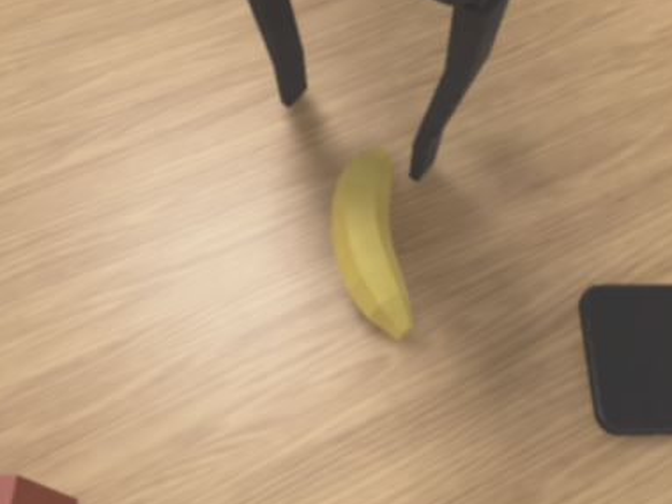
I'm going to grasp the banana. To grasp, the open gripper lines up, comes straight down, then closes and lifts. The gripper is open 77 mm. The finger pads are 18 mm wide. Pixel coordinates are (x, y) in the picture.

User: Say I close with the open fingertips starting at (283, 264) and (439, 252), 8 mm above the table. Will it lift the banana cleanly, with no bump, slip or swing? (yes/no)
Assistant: yes
